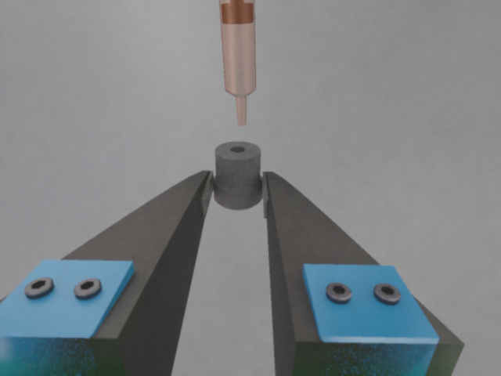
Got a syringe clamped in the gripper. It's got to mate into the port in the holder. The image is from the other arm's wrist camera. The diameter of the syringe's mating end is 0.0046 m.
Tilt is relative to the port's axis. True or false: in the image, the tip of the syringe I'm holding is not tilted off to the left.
True
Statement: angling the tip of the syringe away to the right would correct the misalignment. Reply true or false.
false
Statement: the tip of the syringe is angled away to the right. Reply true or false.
true
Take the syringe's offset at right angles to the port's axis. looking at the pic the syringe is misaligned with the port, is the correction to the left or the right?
to the left
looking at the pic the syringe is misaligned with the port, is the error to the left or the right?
to the right
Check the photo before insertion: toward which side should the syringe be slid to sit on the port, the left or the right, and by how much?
The left, 1.9 mm
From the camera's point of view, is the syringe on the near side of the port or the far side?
The far side.
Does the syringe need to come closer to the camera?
Yes.
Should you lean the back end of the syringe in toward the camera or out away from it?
away
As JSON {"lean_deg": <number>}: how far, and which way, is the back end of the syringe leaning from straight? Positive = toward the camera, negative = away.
{"lean_deg": 3.3}
